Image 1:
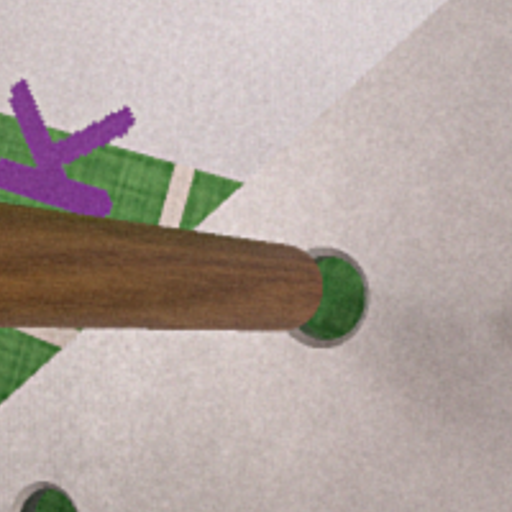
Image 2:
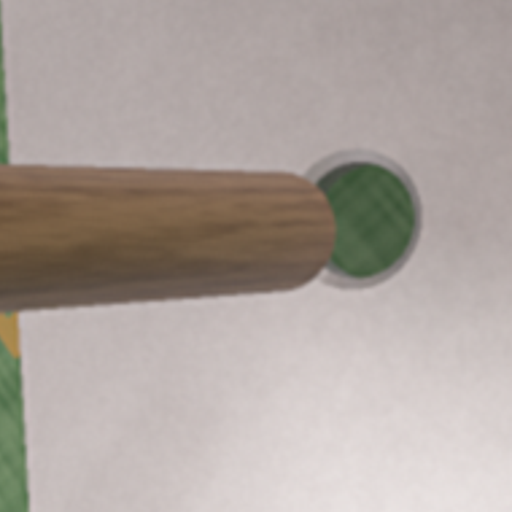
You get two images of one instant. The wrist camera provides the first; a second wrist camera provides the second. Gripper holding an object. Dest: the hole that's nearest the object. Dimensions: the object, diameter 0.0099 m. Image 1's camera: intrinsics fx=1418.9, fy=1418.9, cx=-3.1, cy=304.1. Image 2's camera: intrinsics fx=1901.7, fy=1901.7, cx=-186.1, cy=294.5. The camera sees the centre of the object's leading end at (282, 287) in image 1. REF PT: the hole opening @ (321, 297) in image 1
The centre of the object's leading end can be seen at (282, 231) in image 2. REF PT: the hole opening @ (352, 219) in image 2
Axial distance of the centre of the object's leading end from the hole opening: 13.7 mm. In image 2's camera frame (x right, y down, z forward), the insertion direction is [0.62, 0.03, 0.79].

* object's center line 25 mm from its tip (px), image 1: (185, 280)
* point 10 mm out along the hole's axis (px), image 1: (284, 294)
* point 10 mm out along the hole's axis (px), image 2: (305, 212)
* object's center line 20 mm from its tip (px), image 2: (156, 234)
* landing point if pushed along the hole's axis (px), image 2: (348, 240)
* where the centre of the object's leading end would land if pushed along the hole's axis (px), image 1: (334, 292)

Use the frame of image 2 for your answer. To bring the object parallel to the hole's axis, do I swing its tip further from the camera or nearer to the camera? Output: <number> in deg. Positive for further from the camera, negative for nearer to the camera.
2

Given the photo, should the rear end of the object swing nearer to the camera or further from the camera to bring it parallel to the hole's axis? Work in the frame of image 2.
nearer

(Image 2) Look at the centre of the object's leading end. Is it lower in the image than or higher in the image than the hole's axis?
lower

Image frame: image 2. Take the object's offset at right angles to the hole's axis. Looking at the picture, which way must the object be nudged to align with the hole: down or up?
Up

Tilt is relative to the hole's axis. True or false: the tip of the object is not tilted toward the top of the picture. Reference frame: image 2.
False

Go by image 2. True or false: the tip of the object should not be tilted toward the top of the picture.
True

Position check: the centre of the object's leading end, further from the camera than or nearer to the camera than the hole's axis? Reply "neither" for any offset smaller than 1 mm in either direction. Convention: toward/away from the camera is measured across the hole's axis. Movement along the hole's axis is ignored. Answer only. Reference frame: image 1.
nearer

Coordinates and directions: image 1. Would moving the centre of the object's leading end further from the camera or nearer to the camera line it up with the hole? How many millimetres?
2 mm further
